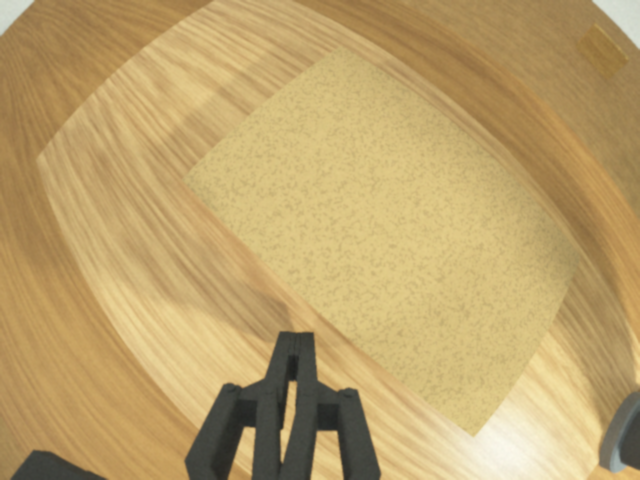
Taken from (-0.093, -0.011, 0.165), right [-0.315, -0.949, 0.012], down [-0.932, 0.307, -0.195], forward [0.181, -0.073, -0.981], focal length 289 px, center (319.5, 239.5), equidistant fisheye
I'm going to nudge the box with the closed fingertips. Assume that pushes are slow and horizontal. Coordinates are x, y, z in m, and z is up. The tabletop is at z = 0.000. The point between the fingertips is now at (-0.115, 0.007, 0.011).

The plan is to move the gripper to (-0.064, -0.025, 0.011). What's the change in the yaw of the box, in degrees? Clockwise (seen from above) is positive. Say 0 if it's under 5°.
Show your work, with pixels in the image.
The push goes from (297, 345) to (322, 237).
In the image, it goes mostly up.
The center of mass is at (407, 226). Projected to the push's height, it's at (404, 229).
The push's line passes left of the center of mass.
Pushing up, left of the center of mass, turns it clockwise.
Answer: 18
